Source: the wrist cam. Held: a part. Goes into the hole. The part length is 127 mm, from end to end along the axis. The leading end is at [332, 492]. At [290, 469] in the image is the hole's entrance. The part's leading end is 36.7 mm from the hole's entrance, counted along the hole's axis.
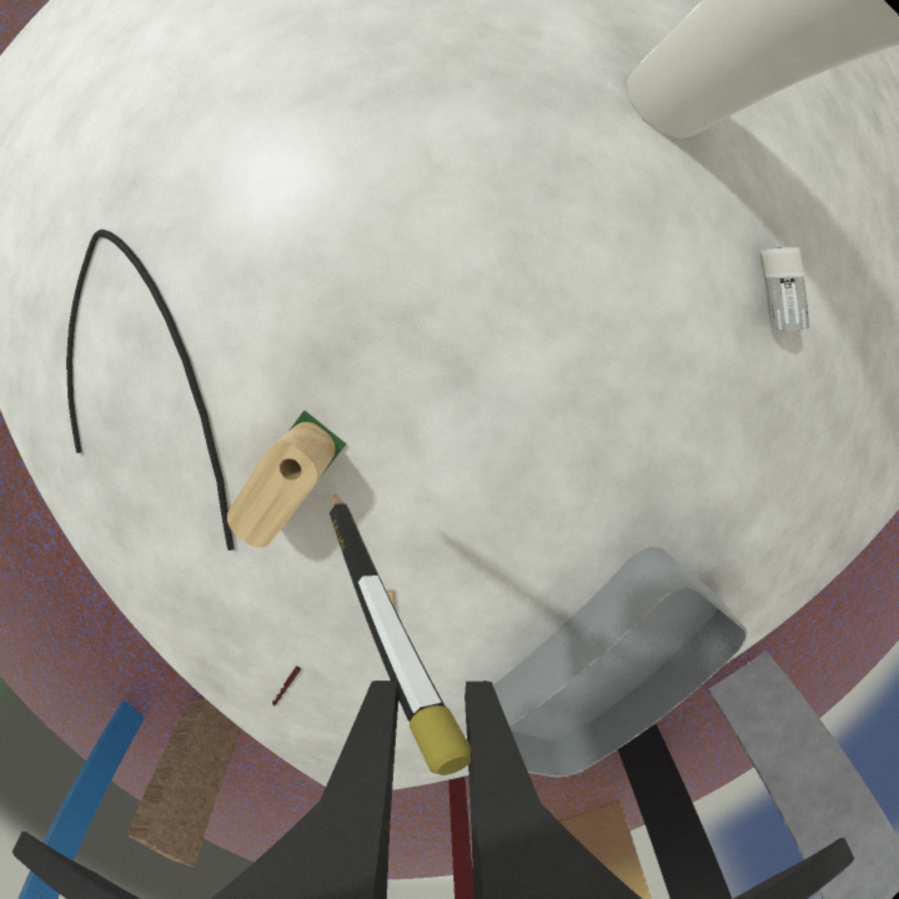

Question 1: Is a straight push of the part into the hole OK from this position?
Not yet. Tilt the part's tail end 21° left, pivoting on its leading end. Move the part 32.3 mm left and 4.0 mm down in the image. Then guide it straight in.
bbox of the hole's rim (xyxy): [279, 458, 301, 480]
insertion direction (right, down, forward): [-0.02, -0.32, 0.95]
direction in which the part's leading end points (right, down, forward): [-0.38, -0.30, 0.88]
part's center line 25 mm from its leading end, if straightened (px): [318, 519]
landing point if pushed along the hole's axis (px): [348, 462]
